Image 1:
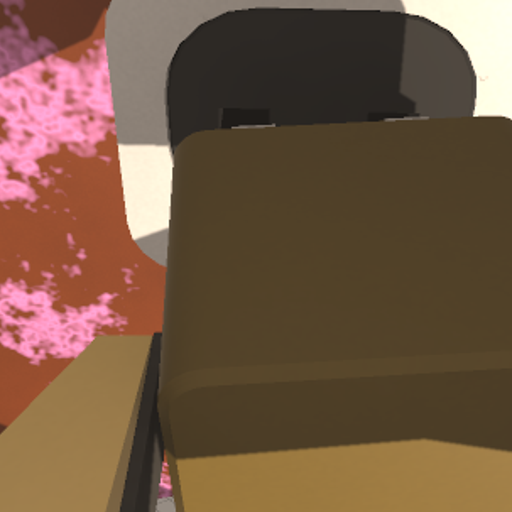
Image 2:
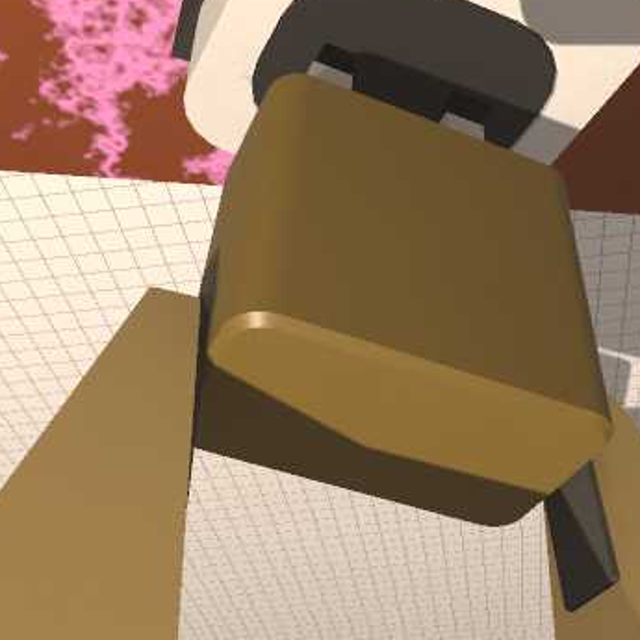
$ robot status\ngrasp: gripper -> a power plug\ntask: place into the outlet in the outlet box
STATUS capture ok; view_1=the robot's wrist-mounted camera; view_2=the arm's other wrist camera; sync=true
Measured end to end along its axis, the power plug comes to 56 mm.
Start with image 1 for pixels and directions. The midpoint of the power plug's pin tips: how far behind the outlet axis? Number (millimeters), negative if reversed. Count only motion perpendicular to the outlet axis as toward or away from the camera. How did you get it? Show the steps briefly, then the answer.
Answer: Image 1: leading end at (329, 131), outlet at (317, 126)
Image 2: leading end at (394, 101), outlet at (405, 87)
Let g be the gap along the axis, d the offset away from image 1's camera, and s the offset to the right in image 1
s ≈ 1.6 mm
In image 1 it looks 0.9 mm out along the axis: 0.51 g + 0.86 d - 0.01 s = 0.9
In image 2 it looks 1.9 mm out along the axis: 0.65 g - 0.68 d - 0.34 s = 1.9
Solving: g = 3.0 mm, d = -0.7 mm
=> -0.7
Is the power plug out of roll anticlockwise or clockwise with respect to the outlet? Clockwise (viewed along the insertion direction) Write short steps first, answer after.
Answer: Across its leading end, its midline runs from (232, 136) to (426, 126)
Matched to the outlet, that would run from (232, 133) to (425, 130)
So it's rolled about 2° anticlockwise
=> Anticlockwise
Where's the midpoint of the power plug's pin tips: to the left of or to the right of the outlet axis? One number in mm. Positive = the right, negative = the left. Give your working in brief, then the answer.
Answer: Leading end at (329, 131), outlet at (317, 126)
Gap along the axis ≈ 3.1 mm
Pushed straight in, it lands at (328, 120)
Its miss has a component of 11.1 px to the right
Scale that way ≈ 6.75 px/mm
Offset = 11.1 / 6.75 = 1.6 mm
=> +1.6
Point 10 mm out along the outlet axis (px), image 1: (319, 163)
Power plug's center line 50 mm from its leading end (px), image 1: (392, 408)
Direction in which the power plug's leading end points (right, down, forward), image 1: [-0.05, -0.63, 0.77]
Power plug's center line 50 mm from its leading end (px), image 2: (390, 390)
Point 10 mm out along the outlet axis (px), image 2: (409, 131)
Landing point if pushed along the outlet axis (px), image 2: (393, 88)
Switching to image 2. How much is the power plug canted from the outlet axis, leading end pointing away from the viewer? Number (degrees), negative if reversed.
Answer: +3
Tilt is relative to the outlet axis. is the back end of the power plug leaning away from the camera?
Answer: no
